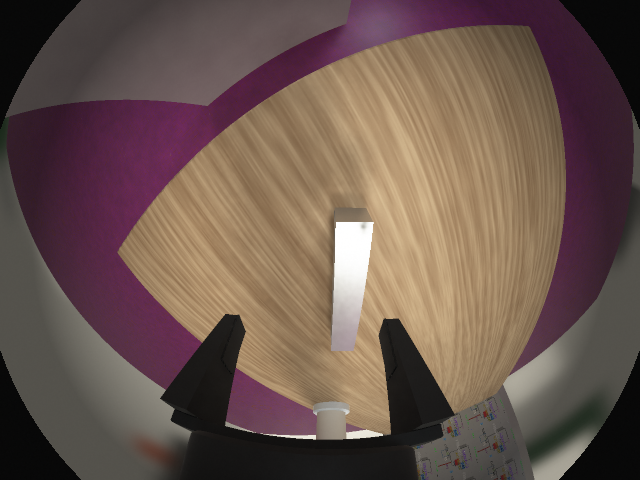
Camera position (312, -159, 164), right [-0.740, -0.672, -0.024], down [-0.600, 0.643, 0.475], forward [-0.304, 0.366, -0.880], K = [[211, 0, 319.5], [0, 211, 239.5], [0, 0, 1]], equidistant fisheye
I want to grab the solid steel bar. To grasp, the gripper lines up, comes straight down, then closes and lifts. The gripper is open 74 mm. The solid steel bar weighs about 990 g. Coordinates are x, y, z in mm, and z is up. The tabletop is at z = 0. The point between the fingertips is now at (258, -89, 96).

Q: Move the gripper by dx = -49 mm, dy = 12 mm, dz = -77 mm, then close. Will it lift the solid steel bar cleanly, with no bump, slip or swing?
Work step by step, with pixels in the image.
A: Open fingertips: (307, 288) and (385, 288)
Their height above the table: 18 mm
Way in: clear.
The fingers overlap it by 11 mm from their tips.
Width at the pads: 26 mm
Once gripped, the pads press on it head-on.
Weight: about 990 g
Center of mass: (346, 293), 10 mm horizontally from the middle of where it's gripped
The pads can hold that.
Answer: Yes
